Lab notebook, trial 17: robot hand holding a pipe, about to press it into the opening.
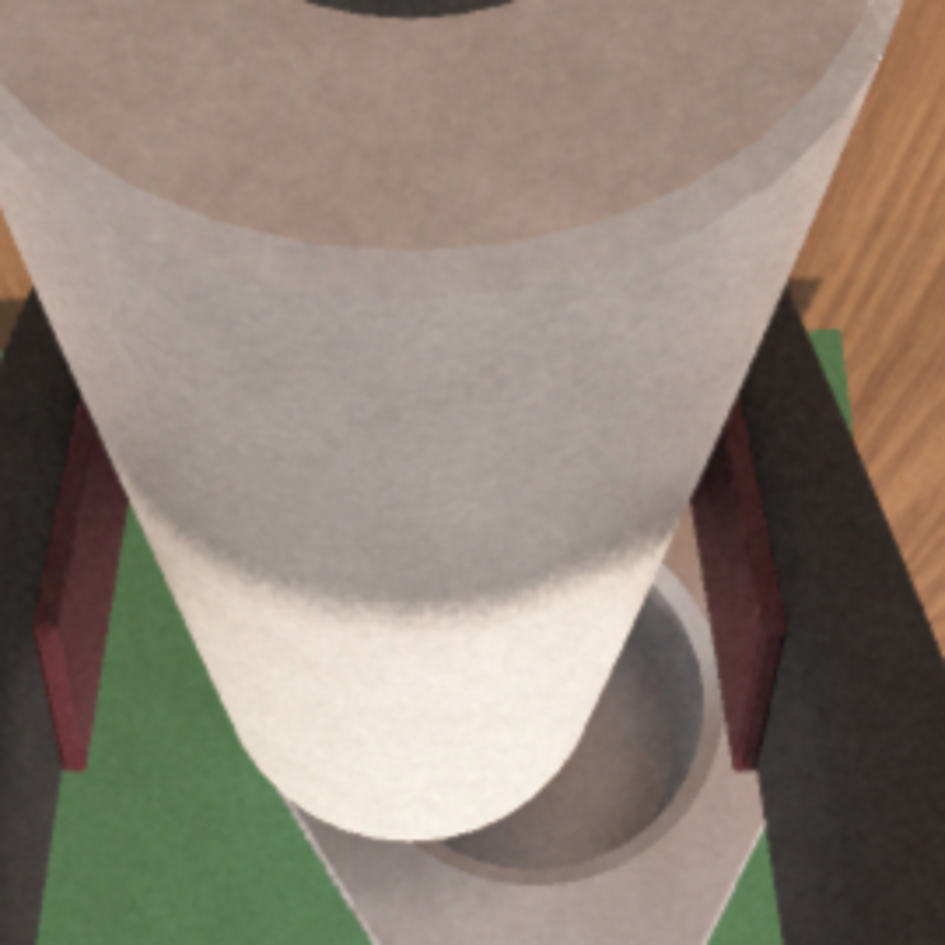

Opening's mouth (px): (534, 695)
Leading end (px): (409, 653)
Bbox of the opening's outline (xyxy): [361, 530, 706, 866]
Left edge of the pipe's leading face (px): (220, 652)
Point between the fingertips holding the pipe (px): (409, 314)
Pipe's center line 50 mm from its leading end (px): (409, 493)
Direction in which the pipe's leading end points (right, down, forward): [0.00, 0.38, 0.92]
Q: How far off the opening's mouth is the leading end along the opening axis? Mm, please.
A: Unclear from nearly end-on: probably 5 to 26 mm. A side view would settle it.
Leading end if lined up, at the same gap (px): (547, 654)
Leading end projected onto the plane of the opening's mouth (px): (409, 694)
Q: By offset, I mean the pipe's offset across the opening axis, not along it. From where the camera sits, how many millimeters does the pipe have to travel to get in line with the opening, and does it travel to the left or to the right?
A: 13.8 mm, to the right
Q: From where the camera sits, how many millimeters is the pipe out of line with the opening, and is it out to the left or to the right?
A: 13.8 mm, to the left
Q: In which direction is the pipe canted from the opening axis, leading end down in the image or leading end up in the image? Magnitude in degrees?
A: 0°
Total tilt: 0°
